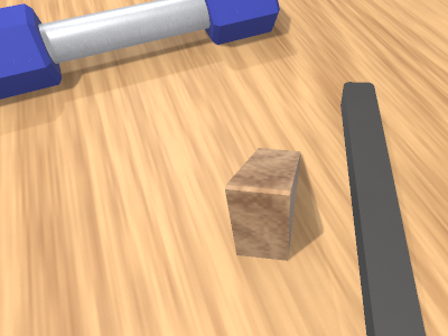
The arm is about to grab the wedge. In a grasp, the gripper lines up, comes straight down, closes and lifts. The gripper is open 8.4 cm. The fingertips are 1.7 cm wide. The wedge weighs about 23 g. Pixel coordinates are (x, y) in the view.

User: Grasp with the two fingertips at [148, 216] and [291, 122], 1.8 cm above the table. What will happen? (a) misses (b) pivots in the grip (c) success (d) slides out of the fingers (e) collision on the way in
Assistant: d
